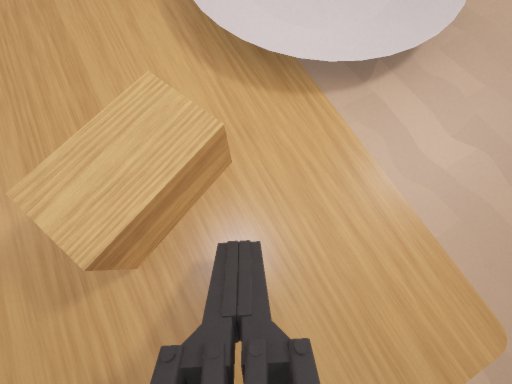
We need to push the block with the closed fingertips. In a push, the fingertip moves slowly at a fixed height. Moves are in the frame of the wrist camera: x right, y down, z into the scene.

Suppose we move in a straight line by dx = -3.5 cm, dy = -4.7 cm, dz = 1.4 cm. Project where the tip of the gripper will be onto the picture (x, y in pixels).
[184, 171]

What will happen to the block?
It slides, and turns counterclockwise by about 20° (seen from above).
